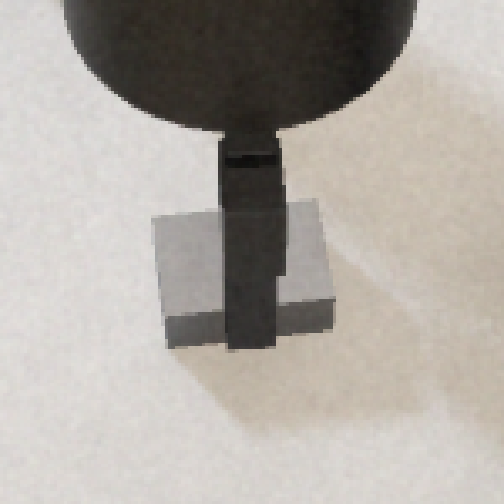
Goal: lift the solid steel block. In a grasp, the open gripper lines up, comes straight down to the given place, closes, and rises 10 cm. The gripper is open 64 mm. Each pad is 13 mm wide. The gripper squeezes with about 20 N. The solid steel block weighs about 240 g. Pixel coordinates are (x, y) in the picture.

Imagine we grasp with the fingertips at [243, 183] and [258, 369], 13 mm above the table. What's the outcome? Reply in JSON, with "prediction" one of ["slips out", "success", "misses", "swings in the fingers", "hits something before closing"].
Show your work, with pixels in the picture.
Way in: clear.
The fingers overlap it by 5 mm from their tips.
Width at the pads: 34 mm
Once gripped, the pads press on it head-on.
Weight: about 240 g
Center of mass: [242, 273], 2 mm horizontally from the middle of where it's gripped
The pads can hold that.
Answer: {"prediction": "success"}
